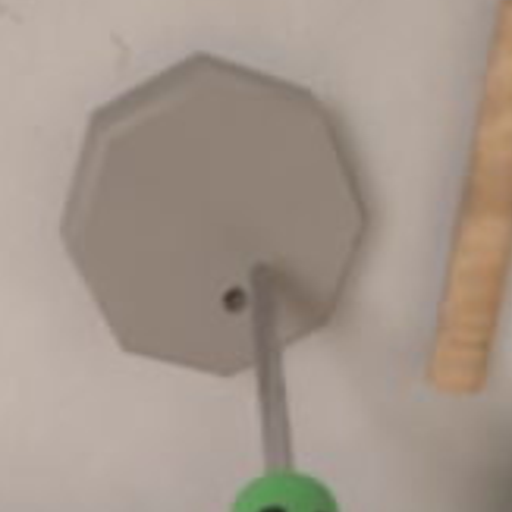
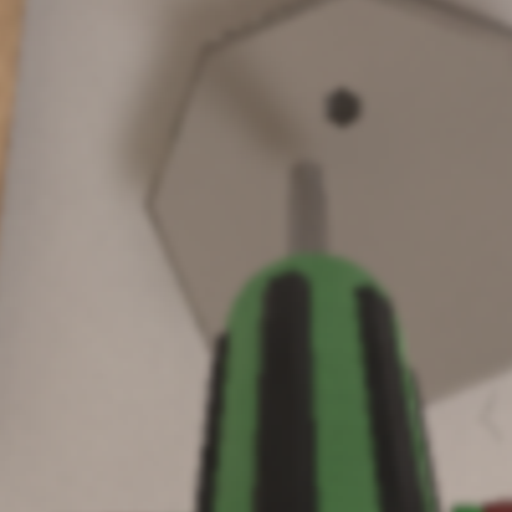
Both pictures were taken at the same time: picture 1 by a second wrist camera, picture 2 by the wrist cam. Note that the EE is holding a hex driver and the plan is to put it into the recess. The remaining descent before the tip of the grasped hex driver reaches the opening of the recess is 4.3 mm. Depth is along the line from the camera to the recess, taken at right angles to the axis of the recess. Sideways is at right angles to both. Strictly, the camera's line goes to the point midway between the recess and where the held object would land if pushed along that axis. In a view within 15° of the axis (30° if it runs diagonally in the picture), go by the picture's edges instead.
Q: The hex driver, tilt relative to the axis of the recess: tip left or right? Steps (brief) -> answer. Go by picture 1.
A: Tip at (260, 273)
50 mm back along its center line: (280, 476)
If it were straight, that would be at (372, 468)
The difference has a component of 84.3 px left
At about 9.56 px/mm, that's 84.3 / 9.56 = 8.8 mm
Its back end leans asin(8.8 / 50) = 10° that way, so its tip points right
Final answer: right
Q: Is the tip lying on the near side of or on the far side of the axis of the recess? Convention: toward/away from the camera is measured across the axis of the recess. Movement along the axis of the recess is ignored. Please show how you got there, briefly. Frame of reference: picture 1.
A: Picture 1: tip at (260, 273), recess at (235, 300)
Picture 2: tip at (306, 176), recess at (342, 107)
Let g be the gap along the axis, d the offset away from picture 1's camera, and s the offset to the right in picture 1
s ≈ 4.5 mm
In picture 1 it looks -1.3 mm out along the axis: 0.45 g + 0.89 d - 0.02 s = -1.3
In picture 2 it looks 2.3 mm across the axis (down is positive): -0.97 d - 0.25 s = 2.3
Solving: g = 4.3 mm, d = -3.5 mm
Final answer: near side
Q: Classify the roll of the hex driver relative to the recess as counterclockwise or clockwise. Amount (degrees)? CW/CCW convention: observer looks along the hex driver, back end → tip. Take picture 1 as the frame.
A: Hard to tell from this view: probably between 2 degrees clockwise and 30 degrees counterclockwise. A closer look or another angle would help.
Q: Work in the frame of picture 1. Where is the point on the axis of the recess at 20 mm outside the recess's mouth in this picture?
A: (272, 369)
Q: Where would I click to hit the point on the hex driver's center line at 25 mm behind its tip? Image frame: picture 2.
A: (308, 235)
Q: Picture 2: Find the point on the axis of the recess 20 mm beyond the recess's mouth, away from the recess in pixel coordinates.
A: (297, 147)
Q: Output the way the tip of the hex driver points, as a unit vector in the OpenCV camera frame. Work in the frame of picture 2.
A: [-0.03, 0.00, 1.00]
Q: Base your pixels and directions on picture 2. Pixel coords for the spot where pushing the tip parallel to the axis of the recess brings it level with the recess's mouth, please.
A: (316, 167)
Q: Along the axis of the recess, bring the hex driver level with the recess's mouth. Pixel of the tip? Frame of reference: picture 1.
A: (252, 259)
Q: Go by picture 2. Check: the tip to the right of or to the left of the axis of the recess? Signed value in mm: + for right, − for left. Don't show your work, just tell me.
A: -2.3
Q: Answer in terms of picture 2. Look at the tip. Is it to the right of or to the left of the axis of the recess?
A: left
